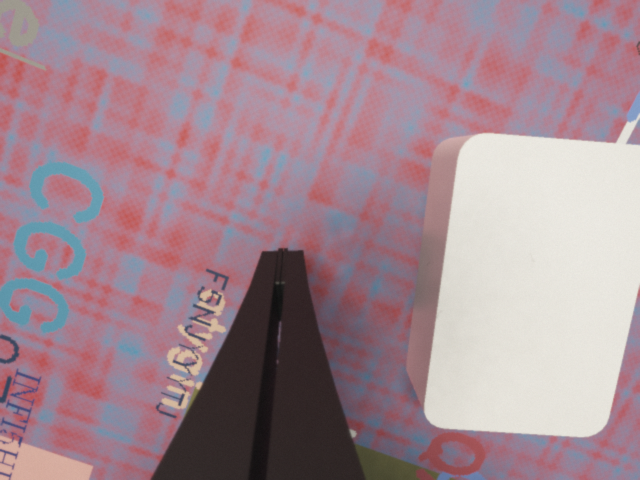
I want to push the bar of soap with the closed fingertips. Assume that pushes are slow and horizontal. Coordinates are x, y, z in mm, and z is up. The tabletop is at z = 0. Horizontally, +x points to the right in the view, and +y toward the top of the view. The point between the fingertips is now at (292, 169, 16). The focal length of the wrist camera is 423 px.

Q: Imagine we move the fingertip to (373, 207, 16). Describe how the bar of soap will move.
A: It slides, and turns clockwise by about 40° (seen from above).
